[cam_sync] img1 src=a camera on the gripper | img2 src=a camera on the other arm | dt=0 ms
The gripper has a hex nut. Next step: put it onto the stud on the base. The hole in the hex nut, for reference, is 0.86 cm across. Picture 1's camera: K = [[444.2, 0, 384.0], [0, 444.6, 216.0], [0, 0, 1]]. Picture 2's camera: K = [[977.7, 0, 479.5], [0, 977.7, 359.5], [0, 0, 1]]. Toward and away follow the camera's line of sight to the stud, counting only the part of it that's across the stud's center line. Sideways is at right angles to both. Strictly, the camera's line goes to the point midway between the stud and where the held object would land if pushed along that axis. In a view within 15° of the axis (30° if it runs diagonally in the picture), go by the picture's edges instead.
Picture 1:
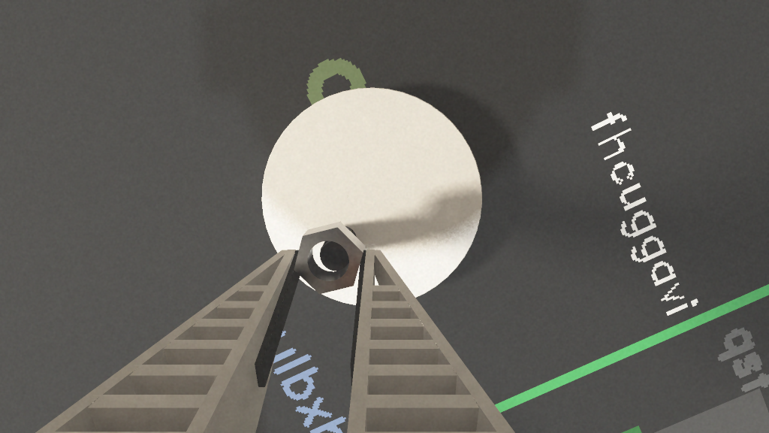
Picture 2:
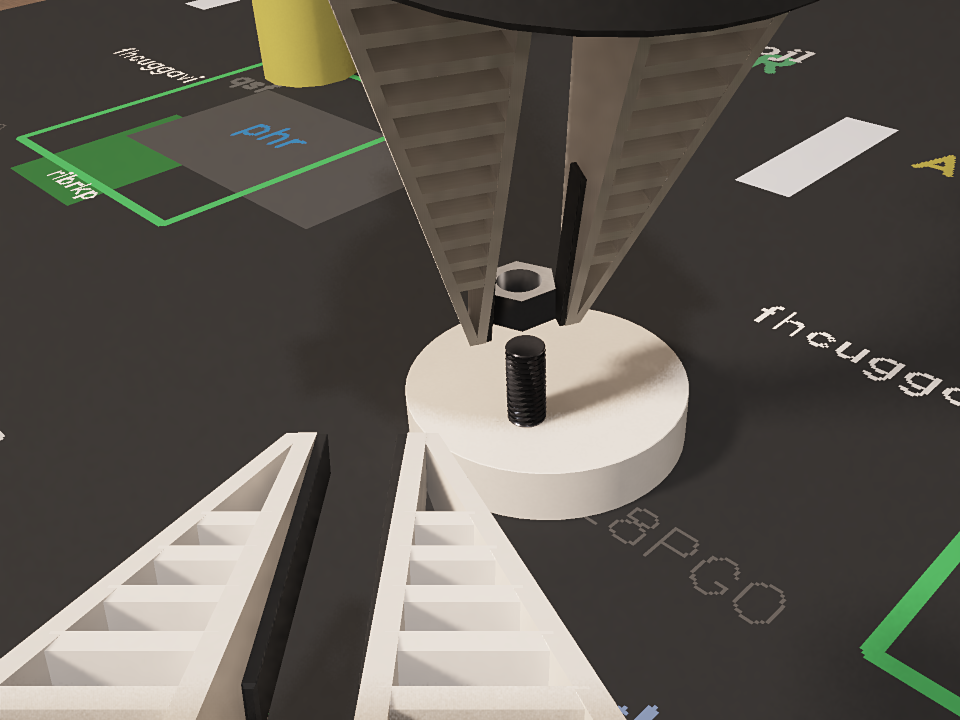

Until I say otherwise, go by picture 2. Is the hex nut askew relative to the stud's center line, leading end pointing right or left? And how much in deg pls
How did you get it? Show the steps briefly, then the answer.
Leading end at (519, 311)
10 mm back along its center line: (518, 265)
If it were straight, that would be at (518, 265)
The difference has a component of 0.0 px right
At about 5.44 px/mm, that's 0.0 / 5.44 = 0.0 mm
Its rear end leans asin(0.0 / 10) = 0° that way
Answer: 0 deg

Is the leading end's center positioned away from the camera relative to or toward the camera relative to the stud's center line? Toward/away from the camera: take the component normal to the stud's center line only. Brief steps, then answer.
Picture 2: leading end at (519, 311), stud at (525, 345)
Picture 1: leading end at (332, 252), stud at (336, 255)
Let g be the gap along the axis, d the offset away from picture 2's camera, and s the offset to the right in picture 2
s ≈ -0.9 mm
In picture 2 it looks 6.4 mm out along the axis: 0.83 g + 0.56 d = 6.4
In picture 1 it looks -0.2 mm out along the axis: 0.28 g - 0.96 d - 0.06 s = -0.2
Solving: g = 6.3 mm, d = 2.1 mm
Answer: Away

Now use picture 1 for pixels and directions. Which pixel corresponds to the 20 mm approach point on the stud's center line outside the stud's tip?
(324, 282)

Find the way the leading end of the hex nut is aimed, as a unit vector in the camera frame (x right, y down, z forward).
[0.00, -0.17, 0.99]

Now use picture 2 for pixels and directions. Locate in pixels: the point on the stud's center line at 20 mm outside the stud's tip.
(523, 253)

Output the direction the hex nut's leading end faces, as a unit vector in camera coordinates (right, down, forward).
[0.05, 0.82, 0.57]

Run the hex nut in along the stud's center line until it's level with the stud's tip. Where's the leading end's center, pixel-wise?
(520, 339)

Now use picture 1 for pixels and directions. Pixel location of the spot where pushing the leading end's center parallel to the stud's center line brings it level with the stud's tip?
(335, 246)
